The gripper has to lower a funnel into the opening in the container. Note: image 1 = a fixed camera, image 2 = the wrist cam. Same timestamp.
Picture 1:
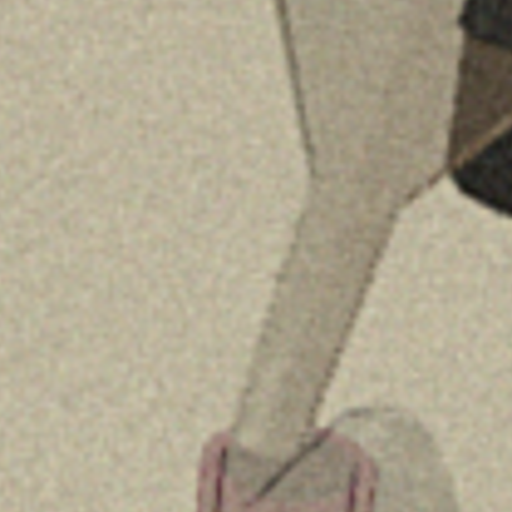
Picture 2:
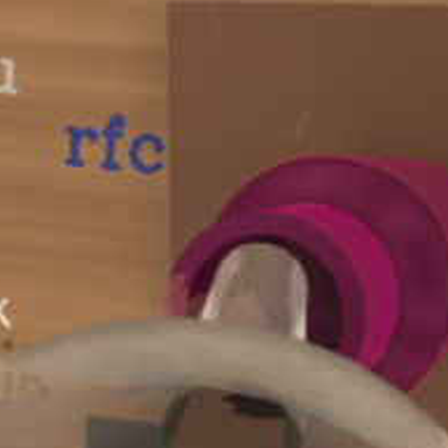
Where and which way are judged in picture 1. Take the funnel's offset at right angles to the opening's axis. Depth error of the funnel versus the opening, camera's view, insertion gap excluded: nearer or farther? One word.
nearer
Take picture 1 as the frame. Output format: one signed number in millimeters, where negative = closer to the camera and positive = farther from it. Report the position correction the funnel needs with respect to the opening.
0.9
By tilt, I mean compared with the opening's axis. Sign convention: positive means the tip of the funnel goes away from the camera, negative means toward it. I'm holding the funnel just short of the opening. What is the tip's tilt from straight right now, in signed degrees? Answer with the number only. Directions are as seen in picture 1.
-14
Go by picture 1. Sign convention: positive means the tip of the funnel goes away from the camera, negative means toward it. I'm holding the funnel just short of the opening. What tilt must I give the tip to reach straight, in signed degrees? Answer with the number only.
14
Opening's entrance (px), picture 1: (288, 464)
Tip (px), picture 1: (263, 443)
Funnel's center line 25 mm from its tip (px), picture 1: (319, 292)
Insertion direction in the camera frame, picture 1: [-0.10, 0.85, 0.51]
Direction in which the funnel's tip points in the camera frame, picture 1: [-0.34, 0.90, 0.27]
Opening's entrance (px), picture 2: (264, 317)
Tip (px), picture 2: (261, 286)
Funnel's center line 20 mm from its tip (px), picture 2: (248, 351)
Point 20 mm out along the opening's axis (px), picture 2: (225, 333)
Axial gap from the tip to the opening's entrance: 3.8 mm
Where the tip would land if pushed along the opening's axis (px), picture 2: (268, 284)
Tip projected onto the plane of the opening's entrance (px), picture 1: (261, 464)
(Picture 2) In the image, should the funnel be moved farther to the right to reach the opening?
No
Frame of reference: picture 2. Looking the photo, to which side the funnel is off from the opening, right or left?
Right
